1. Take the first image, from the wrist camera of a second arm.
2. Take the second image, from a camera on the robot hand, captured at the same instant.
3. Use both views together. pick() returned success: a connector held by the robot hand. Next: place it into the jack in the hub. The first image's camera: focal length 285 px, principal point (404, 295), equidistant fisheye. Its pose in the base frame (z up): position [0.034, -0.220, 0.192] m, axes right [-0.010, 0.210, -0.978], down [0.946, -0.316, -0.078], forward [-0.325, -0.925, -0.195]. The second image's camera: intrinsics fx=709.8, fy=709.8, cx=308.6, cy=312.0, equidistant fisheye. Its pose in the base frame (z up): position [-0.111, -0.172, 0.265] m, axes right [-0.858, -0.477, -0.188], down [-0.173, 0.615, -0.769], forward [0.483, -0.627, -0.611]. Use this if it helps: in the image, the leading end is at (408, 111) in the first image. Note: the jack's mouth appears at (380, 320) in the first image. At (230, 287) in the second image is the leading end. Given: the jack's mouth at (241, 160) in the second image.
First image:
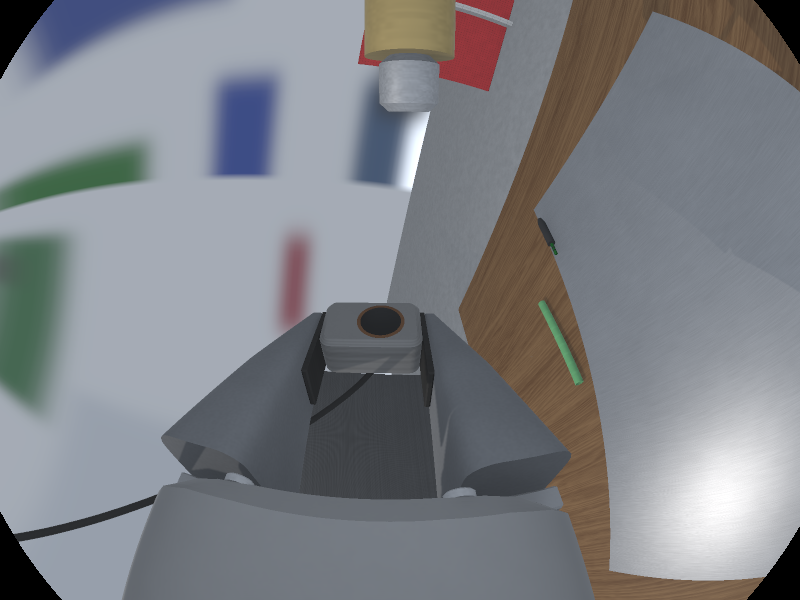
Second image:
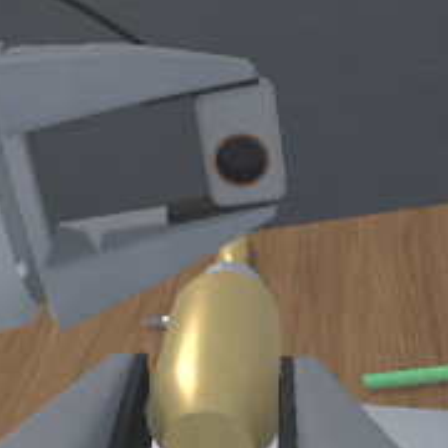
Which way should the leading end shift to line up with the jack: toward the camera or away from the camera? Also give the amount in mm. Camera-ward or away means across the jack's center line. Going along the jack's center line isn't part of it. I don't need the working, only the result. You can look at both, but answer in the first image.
Away, 0.8 mm

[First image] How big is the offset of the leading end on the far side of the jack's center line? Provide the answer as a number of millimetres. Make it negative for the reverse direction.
-0.8

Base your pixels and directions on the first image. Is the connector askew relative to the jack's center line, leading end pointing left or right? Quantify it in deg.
Right, 1°

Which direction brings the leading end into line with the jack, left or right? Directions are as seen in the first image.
Left

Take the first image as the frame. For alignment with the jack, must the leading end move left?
Yes
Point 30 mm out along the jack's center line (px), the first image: (378, 243)
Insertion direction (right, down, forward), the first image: [-0.03, 0.79, 0.61]
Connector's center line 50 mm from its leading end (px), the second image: (209, 436)
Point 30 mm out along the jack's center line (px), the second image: (236, 195)
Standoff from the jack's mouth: 66.7 mm
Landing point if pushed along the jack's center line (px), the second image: (242, 183)
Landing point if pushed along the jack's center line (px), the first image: (401, 322)

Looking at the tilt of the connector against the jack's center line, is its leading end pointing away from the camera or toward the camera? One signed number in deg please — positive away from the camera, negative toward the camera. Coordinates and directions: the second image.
1

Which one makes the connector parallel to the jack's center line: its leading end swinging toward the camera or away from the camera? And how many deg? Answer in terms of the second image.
Toward, 1°
